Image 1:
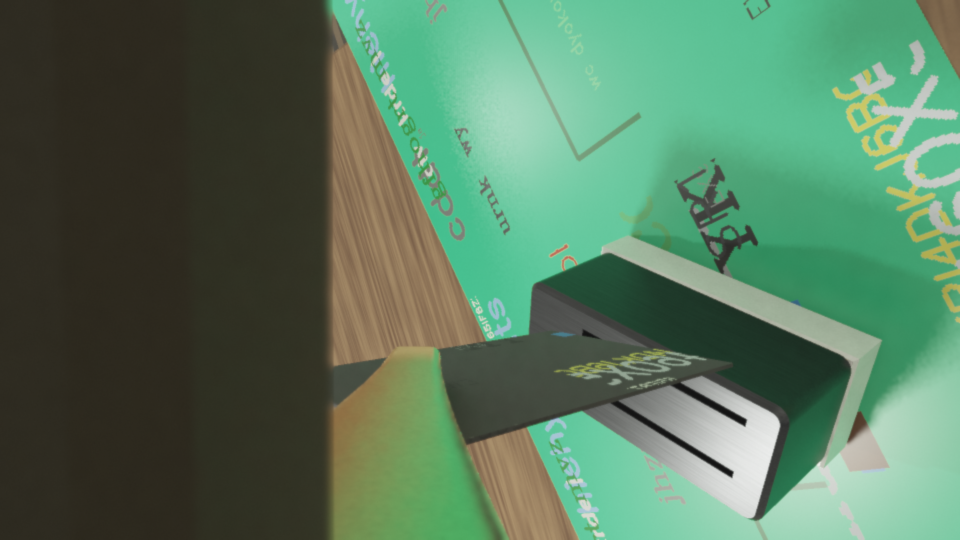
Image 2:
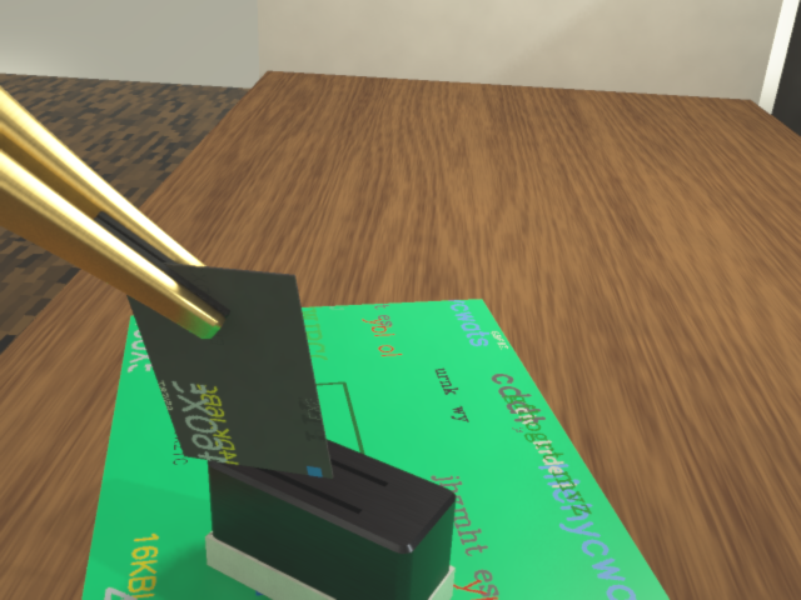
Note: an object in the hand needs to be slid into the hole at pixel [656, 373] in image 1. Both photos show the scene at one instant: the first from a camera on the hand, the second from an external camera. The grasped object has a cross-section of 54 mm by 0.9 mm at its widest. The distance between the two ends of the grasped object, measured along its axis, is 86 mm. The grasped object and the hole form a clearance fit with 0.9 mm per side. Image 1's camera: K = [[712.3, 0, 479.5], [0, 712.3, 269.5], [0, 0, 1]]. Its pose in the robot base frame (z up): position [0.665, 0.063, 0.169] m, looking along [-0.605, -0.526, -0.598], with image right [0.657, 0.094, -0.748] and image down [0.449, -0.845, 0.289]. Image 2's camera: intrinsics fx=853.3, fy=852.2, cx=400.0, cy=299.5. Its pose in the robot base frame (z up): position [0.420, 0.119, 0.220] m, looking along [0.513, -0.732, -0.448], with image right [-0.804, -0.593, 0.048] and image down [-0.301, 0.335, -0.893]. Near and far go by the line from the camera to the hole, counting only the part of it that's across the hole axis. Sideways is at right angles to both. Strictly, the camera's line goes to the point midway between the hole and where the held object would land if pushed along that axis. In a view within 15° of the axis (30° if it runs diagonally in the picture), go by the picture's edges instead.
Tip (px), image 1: (632, 346)
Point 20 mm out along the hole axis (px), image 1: (611, 402)
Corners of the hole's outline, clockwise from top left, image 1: (582, 328), (747, 419), (745, 427), (581, 336)
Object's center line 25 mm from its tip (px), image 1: (569, 359)
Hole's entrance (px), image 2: (296, 483)
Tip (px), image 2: (257, 466)
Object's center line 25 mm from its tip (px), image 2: (243, 416)
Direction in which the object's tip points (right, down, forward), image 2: [0.07, 0.77, 0.64]
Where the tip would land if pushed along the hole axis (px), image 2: (258, 508)
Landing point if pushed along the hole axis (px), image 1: (674, 323)
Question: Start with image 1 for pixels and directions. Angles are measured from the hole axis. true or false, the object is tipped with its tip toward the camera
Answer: false
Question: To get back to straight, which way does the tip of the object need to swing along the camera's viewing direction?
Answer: Toward the camera
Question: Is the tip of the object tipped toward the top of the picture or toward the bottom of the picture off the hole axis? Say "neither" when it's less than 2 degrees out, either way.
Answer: Down
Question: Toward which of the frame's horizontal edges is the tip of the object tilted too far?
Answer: Toward the bottom edge
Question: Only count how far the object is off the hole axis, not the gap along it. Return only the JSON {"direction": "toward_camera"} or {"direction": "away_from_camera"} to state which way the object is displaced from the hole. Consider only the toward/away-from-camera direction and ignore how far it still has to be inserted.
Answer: {"direction": "toward_camera"}
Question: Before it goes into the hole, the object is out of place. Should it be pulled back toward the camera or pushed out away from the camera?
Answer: Pushed out
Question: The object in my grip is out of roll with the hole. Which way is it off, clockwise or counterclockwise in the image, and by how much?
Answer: Counterclockwise, by 17°.
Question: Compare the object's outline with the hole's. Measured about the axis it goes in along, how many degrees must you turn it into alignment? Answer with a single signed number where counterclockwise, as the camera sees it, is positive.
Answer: -17 degrees
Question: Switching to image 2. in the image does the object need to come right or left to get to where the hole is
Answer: right
